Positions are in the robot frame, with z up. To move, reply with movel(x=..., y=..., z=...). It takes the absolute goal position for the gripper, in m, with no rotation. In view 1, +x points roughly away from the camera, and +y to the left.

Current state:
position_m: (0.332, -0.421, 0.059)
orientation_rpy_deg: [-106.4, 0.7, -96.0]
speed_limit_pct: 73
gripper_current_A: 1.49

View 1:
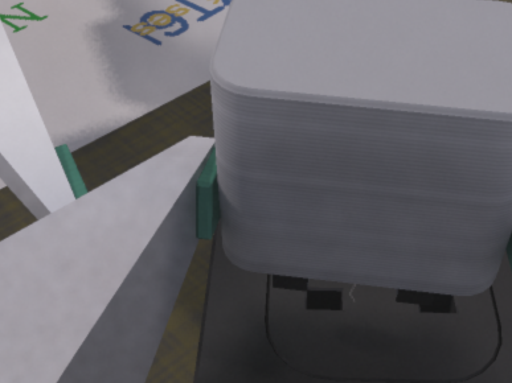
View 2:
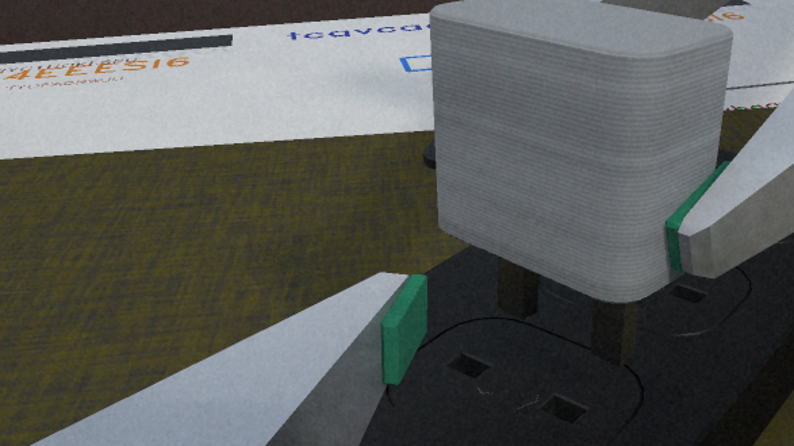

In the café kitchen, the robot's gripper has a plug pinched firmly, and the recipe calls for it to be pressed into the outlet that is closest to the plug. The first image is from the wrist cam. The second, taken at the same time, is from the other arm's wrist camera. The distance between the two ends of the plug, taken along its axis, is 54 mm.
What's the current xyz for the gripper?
(0.332, -0.421, 0.059)

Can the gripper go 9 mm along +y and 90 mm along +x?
movel(x=0.422, y=-0.412, z=0.059)
